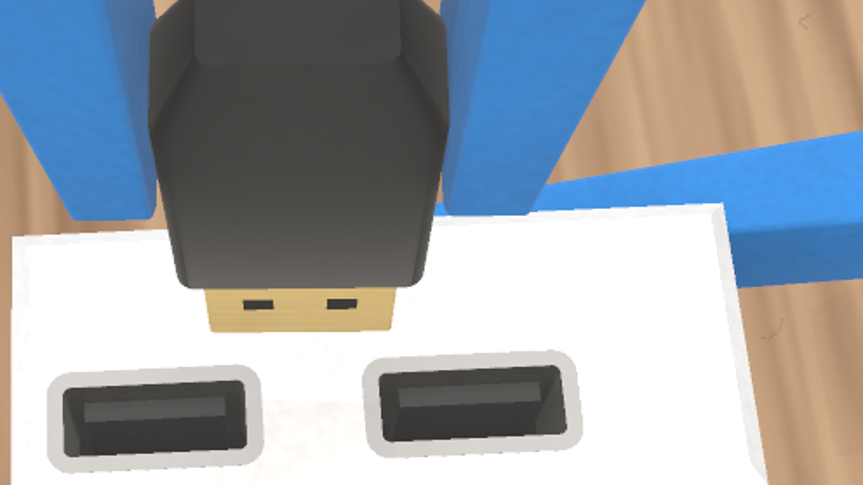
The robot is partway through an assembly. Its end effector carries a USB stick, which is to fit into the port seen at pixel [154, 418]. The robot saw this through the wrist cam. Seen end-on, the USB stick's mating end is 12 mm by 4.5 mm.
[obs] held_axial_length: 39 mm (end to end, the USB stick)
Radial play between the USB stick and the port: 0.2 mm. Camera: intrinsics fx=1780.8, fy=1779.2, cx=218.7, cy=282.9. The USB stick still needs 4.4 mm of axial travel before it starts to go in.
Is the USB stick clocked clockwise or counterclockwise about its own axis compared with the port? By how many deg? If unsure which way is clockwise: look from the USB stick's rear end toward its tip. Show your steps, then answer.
Across its tip, its midline runs from (210, 302) to (390, 300)
Matched to the port, that would run from (210, 306) to (390, 296)
So it's rolled about 3° clockwise
Answer: clockwise, 3°

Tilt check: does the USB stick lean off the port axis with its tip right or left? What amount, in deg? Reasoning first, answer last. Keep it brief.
Tip at (300, 301)
30 mm back along its center line: (298, 102)
If it were straight, that would be at (312, 90)
The difference has a component of 14.9 px left
At about 19.62 px/mm, that's 14.9 / 19.62 = 0.8 mm
Its rear end leans asin(0.8 / 30) = 2° that way, so its tip points right
Answer: right, 2°

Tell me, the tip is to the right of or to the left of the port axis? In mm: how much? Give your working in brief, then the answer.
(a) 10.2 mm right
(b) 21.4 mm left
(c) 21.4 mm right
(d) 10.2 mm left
Tip at (300, 301), port at (154, 418)
Gap along the axis ≈ 4.4 mm
Pushed straight in, it lands at (298, 324)
Its miss has a component of 149.1 px right
Scale that way ≈ 14.62 px/mm
Offset = 149.1 / 14.62 = 10.2 mm
Answer: a

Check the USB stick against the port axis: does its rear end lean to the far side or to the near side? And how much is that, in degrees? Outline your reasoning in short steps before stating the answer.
If it were straight, the USB stick would be seen about 21° from end-on
It's seen about 20° from end-on
Its rear end leans 21 - 20 = 1° to the near side, so its tip points to the far side
Answer: near side, 1°

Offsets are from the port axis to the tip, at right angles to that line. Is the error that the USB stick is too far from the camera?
Yes

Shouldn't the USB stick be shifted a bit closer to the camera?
Yes
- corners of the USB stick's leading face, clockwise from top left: (210, 270), (389, 268), (391, 332), (210, 334)
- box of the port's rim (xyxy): [62, 379, 247, 457]
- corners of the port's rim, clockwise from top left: (62, 388), (244, 379), (247, 449), (63, 457)
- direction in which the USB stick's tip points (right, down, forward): [0.05, 0.35, 0.94]
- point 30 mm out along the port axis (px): (122, 247)
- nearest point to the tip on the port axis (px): (150, 398)
